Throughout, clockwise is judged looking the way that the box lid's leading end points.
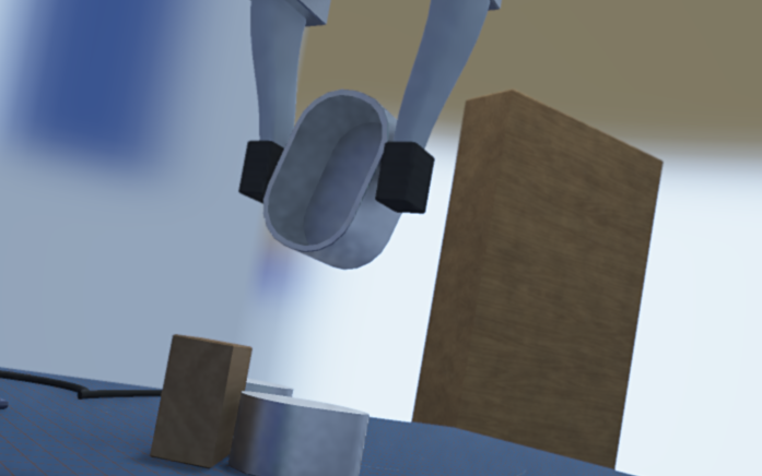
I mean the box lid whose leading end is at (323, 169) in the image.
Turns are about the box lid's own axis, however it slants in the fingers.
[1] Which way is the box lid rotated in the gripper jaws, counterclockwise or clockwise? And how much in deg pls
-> 16° counterclockwise
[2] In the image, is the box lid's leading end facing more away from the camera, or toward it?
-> Toward
